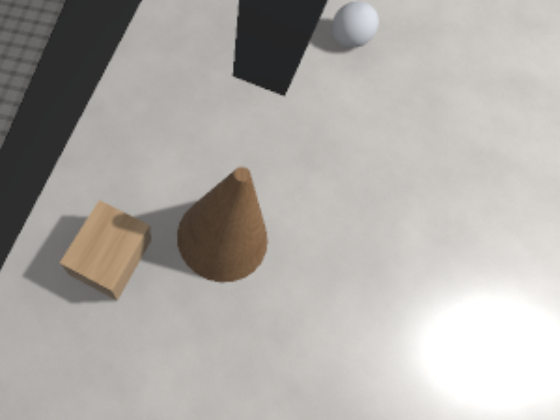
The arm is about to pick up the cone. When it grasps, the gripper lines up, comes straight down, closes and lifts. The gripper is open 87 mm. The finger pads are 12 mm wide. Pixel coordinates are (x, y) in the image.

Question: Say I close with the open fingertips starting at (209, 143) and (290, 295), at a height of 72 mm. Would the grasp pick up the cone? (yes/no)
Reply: yes
